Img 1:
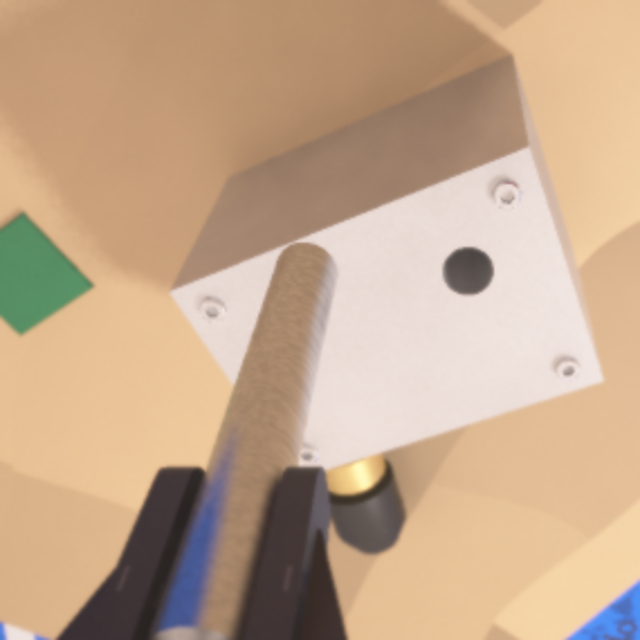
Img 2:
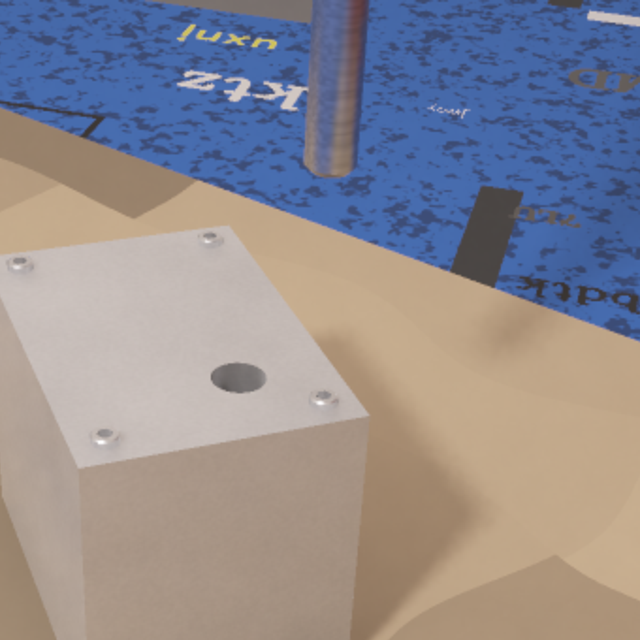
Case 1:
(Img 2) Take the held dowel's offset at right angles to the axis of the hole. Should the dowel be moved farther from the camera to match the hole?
No
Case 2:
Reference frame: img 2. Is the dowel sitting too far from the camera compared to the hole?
Yes
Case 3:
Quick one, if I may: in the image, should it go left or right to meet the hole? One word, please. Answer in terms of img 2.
left
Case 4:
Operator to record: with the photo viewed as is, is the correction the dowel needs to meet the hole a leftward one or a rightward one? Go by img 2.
Leftward
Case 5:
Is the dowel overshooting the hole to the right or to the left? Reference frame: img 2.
right
